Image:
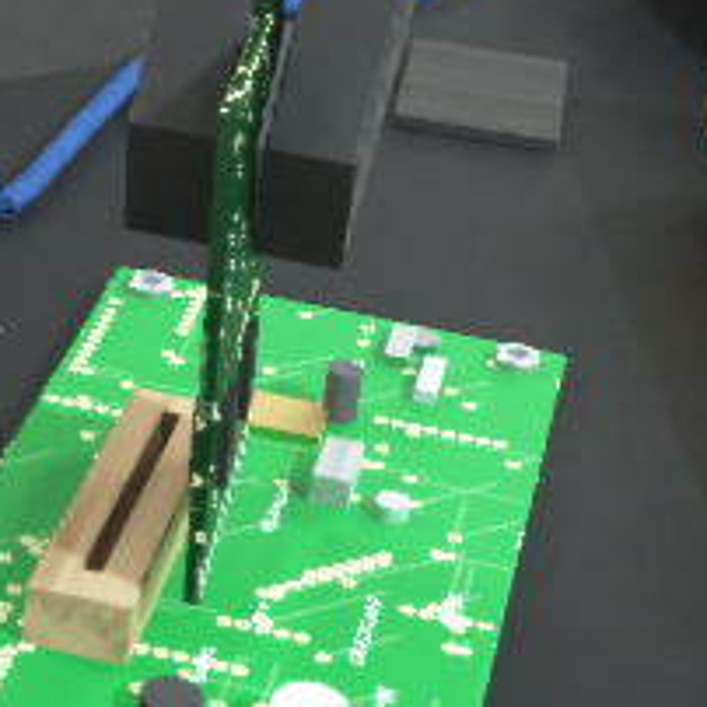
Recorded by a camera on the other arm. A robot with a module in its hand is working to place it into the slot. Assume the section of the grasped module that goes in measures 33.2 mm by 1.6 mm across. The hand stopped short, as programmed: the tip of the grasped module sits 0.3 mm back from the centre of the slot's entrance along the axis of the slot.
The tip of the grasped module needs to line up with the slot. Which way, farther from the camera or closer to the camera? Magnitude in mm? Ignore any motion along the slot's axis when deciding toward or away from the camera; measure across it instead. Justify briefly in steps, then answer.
Bottom at (216, 519), slot at (133, 487)
Gap along the axis ≈ 0.3 mm
Pushed straight in, it lands at (216, 521)
Its miss has a component of 23.9 px closer to the camera
Scale that way ≈ 5.08 px/mm
Offset = 23.9 / 5.08 = 4.7 mm
=> farther, 4.7 mm
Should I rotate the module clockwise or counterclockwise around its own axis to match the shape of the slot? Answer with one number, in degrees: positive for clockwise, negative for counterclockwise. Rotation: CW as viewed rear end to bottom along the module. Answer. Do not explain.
+4
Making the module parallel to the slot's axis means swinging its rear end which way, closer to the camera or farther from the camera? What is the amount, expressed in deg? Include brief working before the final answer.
Bottom at (216, 519)
50 mm back along its center line: (254, 50)
If it were straight, that would be at (277, 55)
The difference has a component of 2.3 px farther from the camera
At about 3.98 px/mm, that's 2.3 / 3.98 = 0.6 mm
Its rear end leans asin(0.6 / 50) = 1° that way, so its bottom points closer to the camera
=> closer, 1°
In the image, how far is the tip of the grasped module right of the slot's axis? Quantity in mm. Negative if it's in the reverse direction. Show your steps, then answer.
Bottom at (216, 519), slot at (133, 487)
Gap along the axis ≈ 0.3 mm
Pushed straight in, it lands at (216, 521)
Its miss has a component of 86.0 px right
Scale that way ≈ 9.88 px/mm
Offset = 86.0 / 9.88 = 8.7 mm
=> +8.7
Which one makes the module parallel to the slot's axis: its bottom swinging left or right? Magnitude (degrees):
left, 2°
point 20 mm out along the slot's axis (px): (153, 313)
